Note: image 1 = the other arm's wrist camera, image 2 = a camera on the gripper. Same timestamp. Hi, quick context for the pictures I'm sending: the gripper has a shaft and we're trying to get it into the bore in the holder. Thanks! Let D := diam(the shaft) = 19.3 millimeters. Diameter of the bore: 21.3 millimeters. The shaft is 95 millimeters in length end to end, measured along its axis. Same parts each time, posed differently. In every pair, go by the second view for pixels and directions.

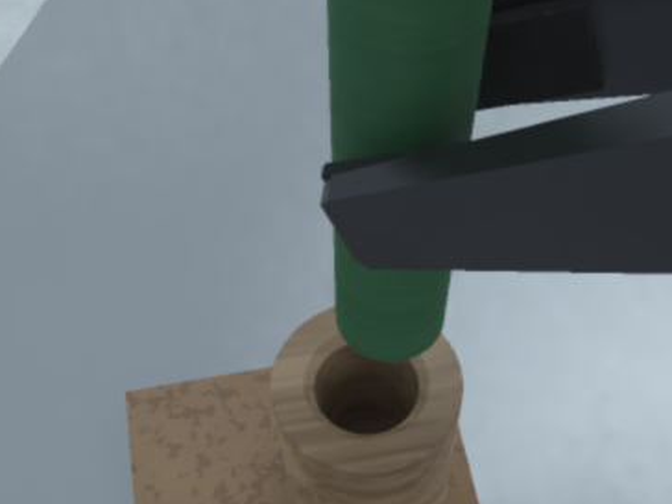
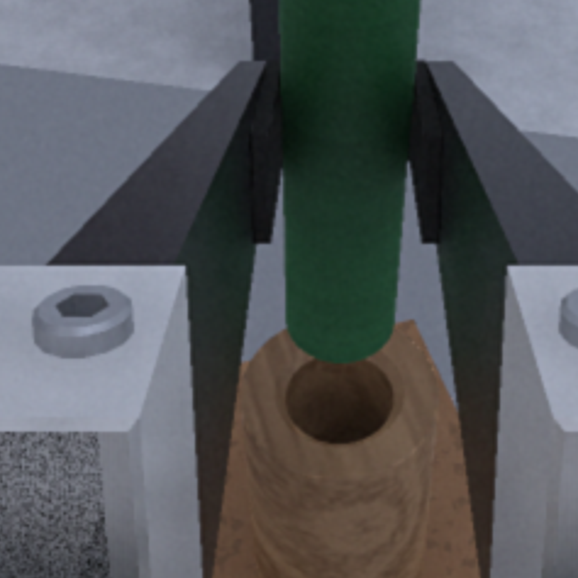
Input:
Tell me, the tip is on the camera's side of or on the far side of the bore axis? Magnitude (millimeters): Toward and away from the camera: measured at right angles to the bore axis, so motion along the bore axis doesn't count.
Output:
4.4 mm to the camera's side

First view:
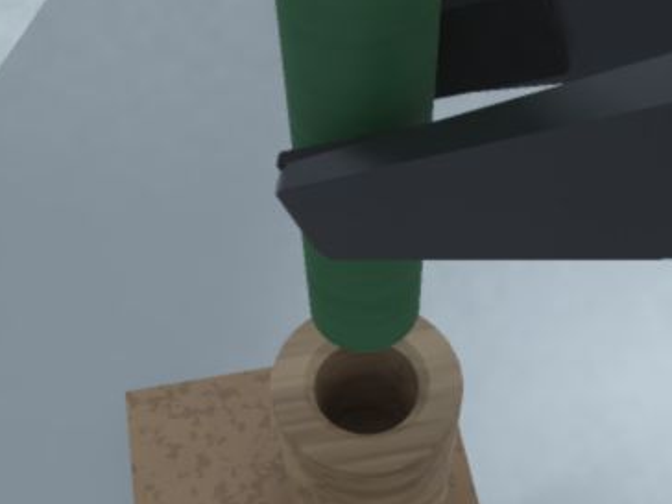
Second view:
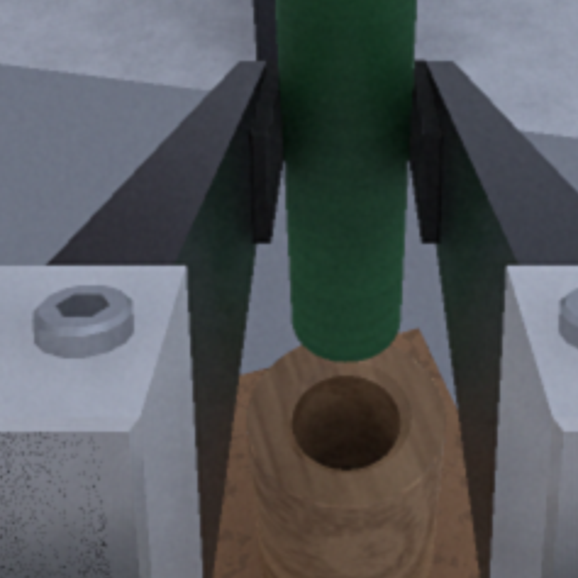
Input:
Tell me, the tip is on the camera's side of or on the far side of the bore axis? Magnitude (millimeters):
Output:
0.0 mm

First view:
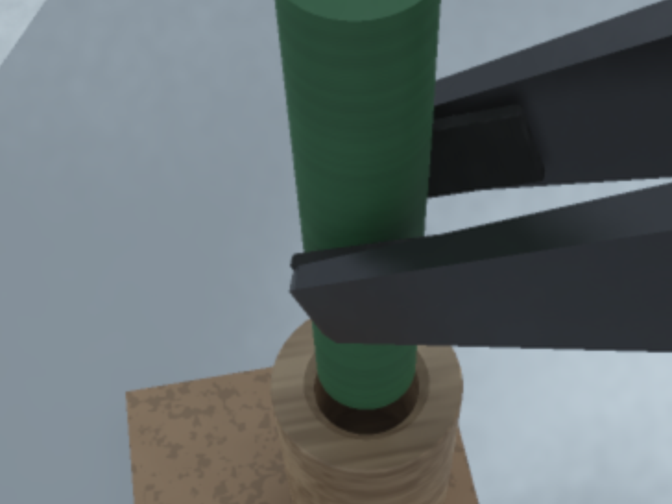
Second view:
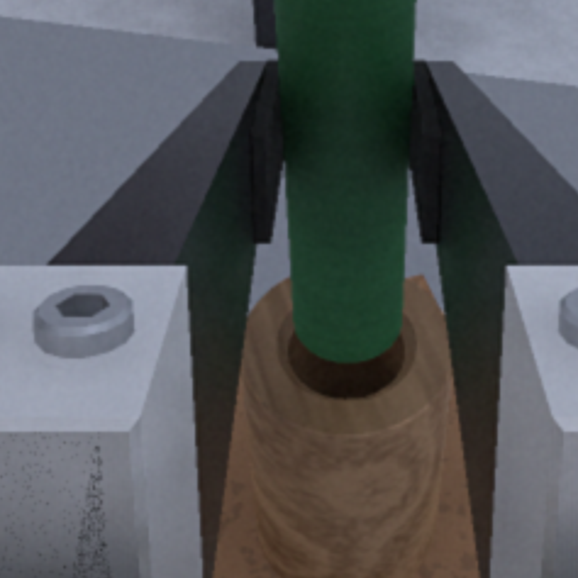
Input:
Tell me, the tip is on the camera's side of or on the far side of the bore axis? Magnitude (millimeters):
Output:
0.0 mm

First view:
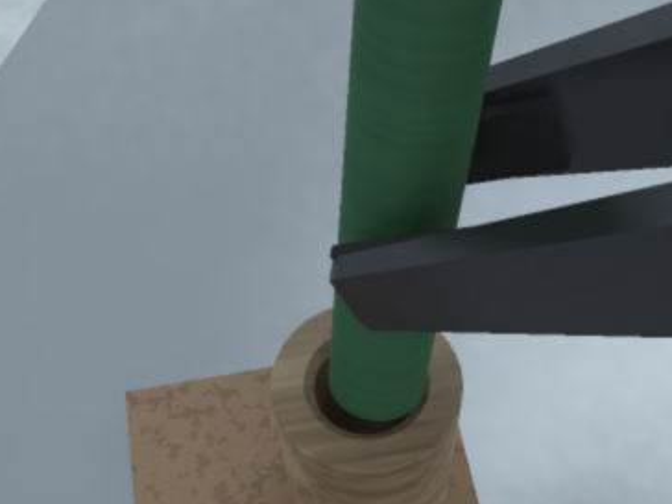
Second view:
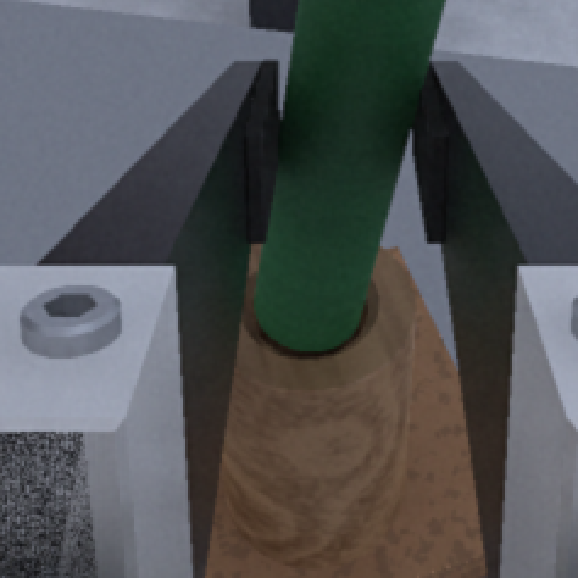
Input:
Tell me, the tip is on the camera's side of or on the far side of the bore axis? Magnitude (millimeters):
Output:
2.1 mm to the camera's side

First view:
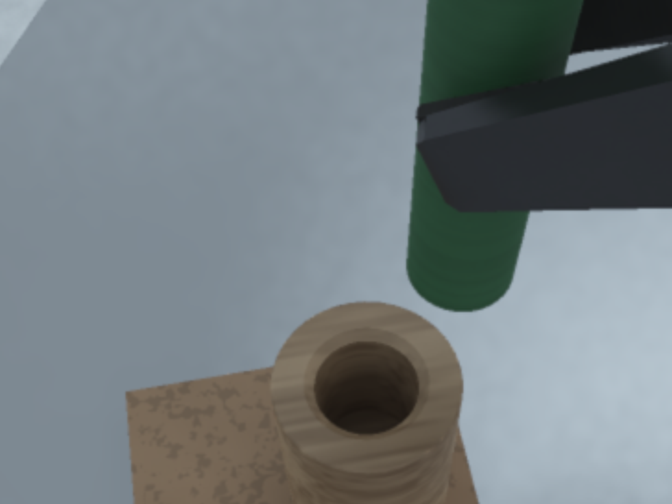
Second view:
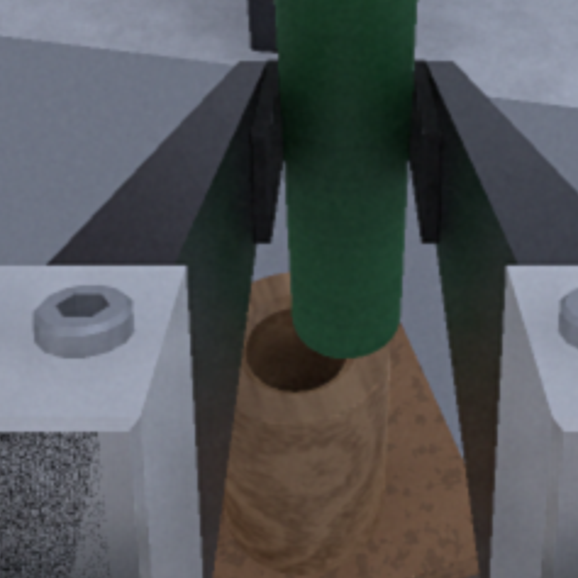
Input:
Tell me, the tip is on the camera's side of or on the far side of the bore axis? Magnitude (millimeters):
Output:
16.2 mm to the camera's side

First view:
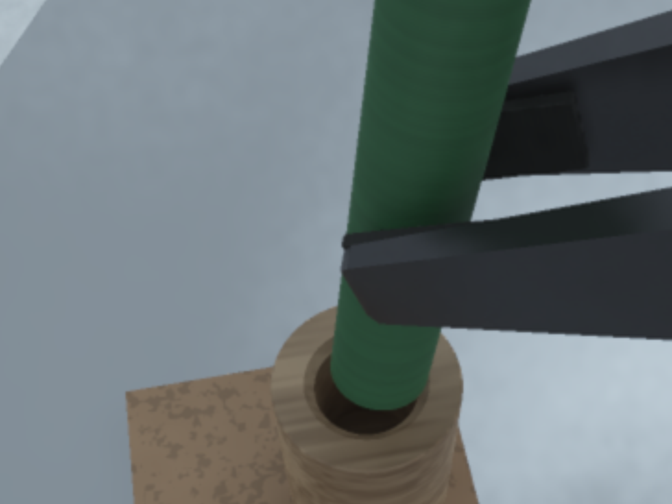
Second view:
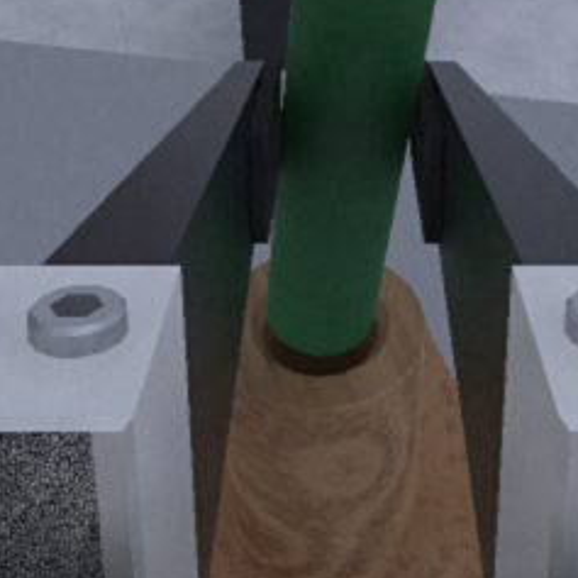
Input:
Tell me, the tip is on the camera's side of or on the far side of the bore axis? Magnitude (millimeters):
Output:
2.7 mm to the camera's side
